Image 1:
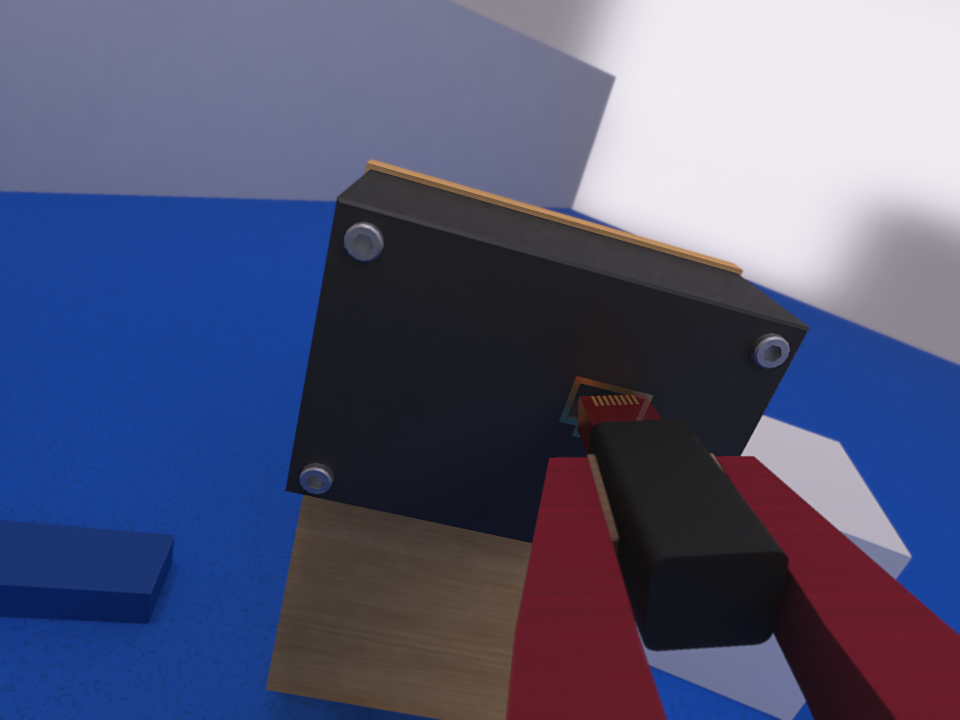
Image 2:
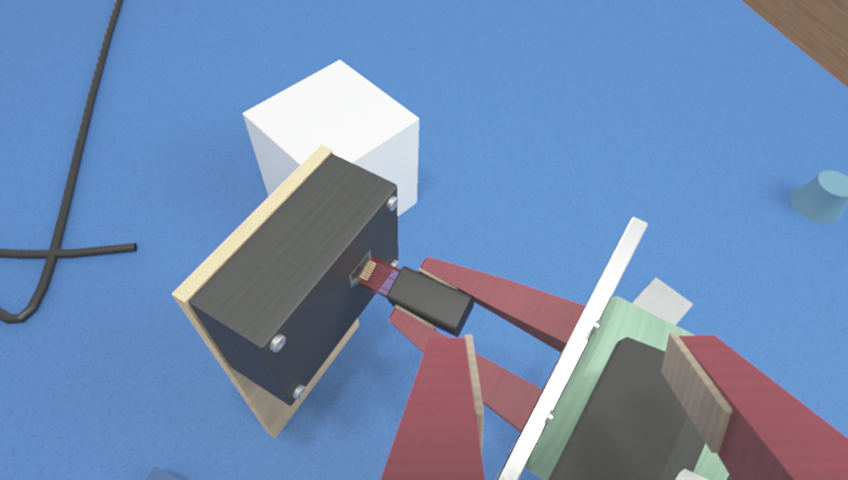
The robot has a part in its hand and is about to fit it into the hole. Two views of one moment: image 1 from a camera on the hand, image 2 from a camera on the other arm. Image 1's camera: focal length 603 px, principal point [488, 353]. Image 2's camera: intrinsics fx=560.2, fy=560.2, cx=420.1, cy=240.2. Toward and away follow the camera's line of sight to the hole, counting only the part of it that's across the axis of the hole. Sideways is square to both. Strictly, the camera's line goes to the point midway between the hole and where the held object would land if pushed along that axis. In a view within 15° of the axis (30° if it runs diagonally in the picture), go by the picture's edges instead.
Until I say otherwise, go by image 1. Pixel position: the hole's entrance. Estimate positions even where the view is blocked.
[605, 408]

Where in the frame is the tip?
[610, 411]

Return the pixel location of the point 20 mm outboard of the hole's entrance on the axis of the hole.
[631, 474]

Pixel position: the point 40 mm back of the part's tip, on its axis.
[698, 572]

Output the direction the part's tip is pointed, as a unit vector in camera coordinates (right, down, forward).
[-0.07, -0.38, 0.92]

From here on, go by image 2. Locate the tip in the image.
[365, 270]

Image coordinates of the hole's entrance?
[360, 269]

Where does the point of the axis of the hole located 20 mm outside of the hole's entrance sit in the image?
[402, 292]

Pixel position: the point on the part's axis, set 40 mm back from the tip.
[454, 312]

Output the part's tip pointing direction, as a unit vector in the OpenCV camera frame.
[-0.87, -0.38, 0.30]

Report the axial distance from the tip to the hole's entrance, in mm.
2.4 mm

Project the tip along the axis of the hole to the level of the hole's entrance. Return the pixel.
[360, 268]

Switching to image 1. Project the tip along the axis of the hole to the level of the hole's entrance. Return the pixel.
[607, 404]

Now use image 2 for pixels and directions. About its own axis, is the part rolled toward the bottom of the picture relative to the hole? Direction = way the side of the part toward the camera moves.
Yes

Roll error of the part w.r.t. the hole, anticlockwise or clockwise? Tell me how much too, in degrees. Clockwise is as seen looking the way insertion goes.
Anticlockwise, 16°

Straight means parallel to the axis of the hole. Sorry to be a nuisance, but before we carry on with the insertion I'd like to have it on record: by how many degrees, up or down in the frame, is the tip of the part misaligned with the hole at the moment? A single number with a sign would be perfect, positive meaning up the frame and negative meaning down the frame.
-3°

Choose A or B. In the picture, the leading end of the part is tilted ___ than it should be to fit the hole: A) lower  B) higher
A

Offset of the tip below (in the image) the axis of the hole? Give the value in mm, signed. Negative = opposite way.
-0.4

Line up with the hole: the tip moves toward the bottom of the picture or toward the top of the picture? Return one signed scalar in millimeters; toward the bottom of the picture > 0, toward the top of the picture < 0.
0.4

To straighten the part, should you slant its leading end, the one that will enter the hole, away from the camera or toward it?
toward

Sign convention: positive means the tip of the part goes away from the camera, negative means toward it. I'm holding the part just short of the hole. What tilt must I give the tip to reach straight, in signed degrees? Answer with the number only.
-2

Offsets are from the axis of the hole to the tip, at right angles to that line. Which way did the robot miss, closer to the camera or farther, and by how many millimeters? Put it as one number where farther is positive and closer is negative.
-0.7 mm

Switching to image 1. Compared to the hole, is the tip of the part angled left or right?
Left.
